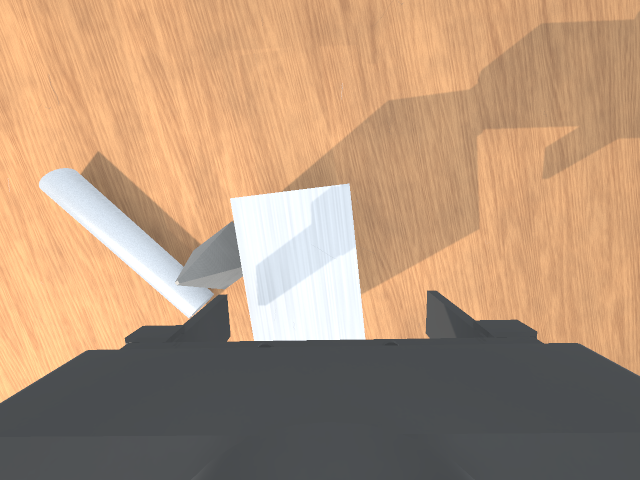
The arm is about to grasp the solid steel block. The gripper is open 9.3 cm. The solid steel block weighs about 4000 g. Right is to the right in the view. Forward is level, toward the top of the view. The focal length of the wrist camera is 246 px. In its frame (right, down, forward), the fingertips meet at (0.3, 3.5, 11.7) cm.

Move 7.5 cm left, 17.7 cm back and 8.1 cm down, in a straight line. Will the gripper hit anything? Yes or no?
No

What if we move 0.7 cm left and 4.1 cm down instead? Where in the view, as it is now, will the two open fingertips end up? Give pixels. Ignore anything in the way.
(243, 286) and (388, 283)

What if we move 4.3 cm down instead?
(254, 285) and (398, 282)

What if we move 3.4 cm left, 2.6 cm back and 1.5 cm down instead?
(181, 347) and (348, 344)

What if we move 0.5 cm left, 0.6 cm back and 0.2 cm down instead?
(221, 324) and (411, 320)

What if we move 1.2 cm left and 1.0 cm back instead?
(206, 333) and (399, 330)

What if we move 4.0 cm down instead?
(253, 287) and (399, 284)

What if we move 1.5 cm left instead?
(198, 314) and (392, 310)
